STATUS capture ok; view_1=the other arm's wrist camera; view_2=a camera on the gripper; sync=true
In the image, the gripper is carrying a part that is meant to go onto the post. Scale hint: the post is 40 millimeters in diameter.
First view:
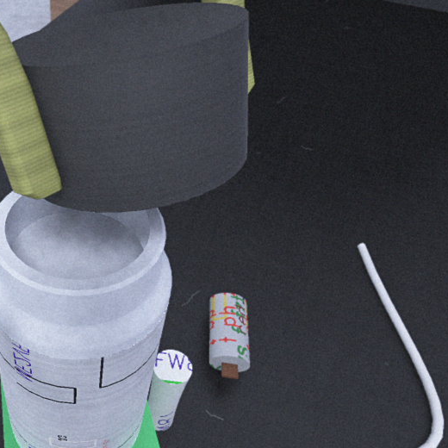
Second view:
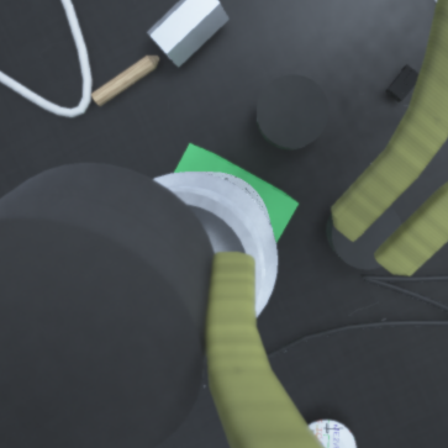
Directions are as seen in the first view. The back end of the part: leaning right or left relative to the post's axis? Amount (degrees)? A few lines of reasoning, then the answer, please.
Leading end at [134, 159]
20 mm back along its center line: [123, 62]
If it were straight, that would be at [144, 70]
The difference has a component of 20.9 px left
At about 5.37 px/mm, that's 20.9 / 5.37 = 3.9 mm
Its back end leans asin(3.9 / 20) = 11° that way, so its leading end points right
So: Left, 11 degrees
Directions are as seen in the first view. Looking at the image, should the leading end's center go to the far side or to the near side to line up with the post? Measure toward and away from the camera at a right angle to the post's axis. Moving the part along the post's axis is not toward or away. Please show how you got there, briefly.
The first view: leading end at [134, 159], post at [77, 223]
The second view: leading end at [104, 271], post at [178, 274]
Let g be the gap along the axis, d the offset away from the first view's camera, and s the offset to the right in the first view
s ≈ 11.6 mm
In the first view it looks 13.7 mm out along the axis: 0.72 g + 0.69 d - 0.05 s = 13.7
In the second view it looks 8.4 mm out along the axis: 0.27 g + 0.96 d - 0.07 s = 8.4
Solving: g = 14.6 mm, d = 5.5 mm
So: Near side
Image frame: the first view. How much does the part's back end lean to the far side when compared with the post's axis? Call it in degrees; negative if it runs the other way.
+14
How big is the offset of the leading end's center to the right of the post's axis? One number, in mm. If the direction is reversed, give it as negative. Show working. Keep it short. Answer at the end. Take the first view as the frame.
Leading end at [134, 159], post at [77, 223]
Gap along the axis ≈ 14.4 mm
Pushed straight on, it lands at [129, 210]
Its miss has a component of 50.7 px right
Scale that way ≈ 4.36 px/mm
Offset = 50.7 / 4.36 = 11.6 mm
So: +11.6
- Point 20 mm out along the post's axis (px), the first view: [78, 150]
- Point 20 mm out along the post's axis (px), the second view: [160, 297]
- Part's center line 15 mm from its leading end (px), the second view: [77, 315]
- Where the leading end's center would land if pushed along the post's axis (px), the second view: [124, 258]
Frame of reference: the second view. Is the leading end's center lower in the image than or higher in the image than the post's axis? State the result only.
Higher
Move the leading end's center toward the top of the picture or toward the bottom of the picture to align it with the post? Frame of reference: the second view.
Down
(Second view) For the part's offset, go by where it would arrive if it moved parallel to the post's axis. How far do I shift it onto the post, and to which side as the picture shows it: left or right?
12.4 mm to the right
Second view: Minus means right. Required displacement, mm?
-12.4 mm
